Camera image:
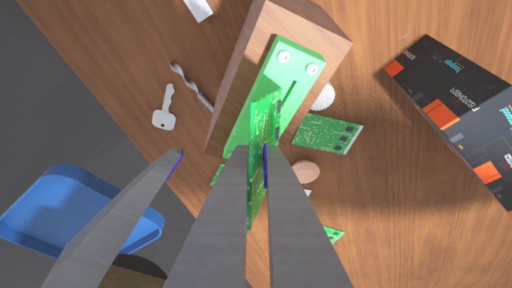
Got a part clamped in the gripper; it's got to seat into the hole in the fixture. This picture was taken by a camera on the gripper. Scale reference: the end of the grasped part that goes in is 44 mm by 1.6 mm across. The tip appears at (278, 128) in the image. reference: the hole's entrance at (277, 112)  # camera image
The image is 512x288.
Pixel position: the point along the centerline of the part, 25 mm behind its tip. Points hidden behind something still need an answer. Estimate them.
(271, 138)

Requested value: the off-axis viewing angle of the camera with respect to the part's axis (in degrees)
14

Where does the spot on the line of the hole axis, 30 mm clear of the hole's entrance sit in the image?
(280, 145)

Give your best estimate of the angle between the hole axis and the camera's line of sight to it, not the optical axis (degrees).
33

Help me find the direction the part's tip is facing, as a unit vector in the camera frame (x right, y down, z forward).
[0.21, -0.26, 0.94]

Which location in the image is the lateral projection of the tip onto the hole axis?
(278, 122)

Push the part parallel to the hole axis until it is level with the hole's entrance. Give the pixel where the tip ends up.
(277, 118)

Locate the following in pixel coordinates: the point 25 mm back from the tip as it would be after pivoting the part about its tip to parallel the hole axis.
(281, 157)

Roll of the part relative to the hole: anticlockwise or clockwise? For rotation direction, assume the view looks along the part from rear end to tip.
Anticlockwise

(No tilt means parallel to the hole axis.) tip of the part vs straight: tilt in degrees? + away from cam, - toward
+25°

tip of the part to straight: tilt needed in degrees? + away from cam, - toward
-25°

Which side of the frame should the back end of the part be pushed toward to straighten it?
Right

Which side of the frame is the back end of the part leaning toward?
Left

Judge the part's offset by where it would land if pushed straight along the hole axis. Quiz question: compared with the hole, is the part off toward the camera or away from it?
Away from it

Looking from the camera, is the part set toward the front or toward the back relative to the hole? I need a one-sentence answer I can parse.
It is set toward the back.

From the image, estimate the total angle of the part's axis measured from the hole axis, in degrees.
27
